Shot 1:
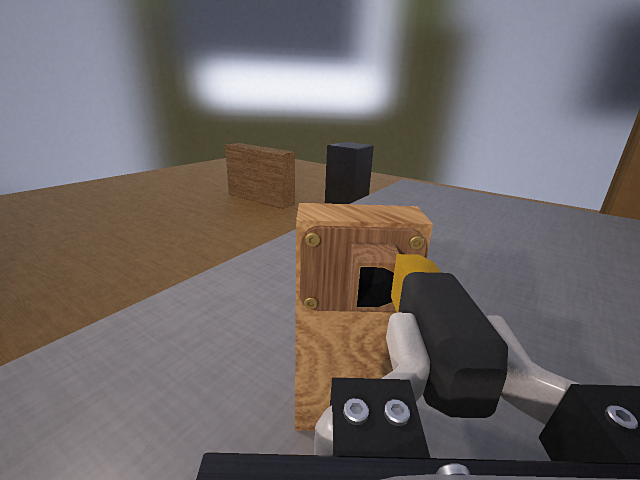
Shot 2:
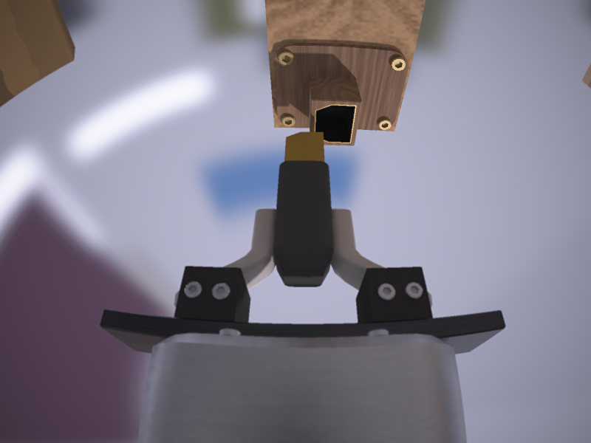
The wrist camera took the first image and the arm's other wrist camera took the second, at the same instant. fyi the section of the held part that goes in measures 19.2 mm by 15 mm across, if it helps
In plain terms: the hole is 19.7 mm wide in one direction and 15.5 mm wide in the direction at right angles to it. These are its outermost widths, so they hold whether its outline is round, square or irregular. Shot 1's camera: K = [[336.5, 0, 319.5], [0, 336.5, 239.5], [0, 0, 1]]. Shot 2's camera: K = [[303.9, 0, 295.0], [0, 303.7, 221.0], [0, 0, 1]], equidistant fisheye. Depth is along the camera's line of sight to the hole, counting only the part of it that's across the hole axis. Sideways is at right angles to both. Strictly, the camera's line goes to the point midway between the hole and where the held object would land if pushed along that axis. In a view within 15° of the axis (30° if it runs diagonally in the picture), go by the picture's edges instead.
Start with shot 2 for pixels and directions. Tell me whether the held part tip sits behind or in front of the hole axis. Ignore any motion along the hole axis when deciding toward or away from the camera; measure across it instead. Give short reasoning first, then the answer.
Shot 2: tip at [304, 148], hole at [334, 124]
Shot 1: tip at [412, 276], hole at [376, 287]
Let g be the gap along the axis, d the offset away from shot 2's camera, and s the offset to the right in shot 2
s ≈ -13.0 mm
In shot 2 it looks 8.9 mm out along the axis: 0.62 g + 0.78 d + 0.06 s = 8.9
In shot 1 it looks -0.6 mm out along the axis: 0.55 g - 0.8 d - 0.23 s = -0.6
Solving: g = 5.3 mm, d = 8.2 mm
So: Behind
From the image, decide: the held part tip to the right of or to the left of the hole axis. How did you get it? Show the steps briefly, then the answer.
Tip at [304, 148], hole at [334, 124]
Gap along the axis ≈ 5.4 mm
Pushed straight in, it lands at [304, 140]
Its miss has a component of 30.7 px to the left
Scale that way ≈ 2.36 px/mm
Offset = 30.7 / 2.36 = 13.0 mm
So: Left
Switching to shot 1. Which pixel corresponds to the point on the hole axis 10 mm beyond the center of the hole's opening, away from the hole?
[380, 301]
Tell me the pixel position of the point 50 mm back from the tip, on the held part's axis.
[462, 369]
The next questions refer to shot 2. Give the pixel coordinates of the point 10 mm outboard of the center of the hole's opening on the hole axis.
[335, 140]
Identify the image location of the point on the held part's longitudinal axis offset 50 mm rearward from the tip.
[303, 256]
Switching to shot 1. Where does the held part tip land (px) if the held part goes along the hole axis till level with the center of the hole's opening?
[408, 269]
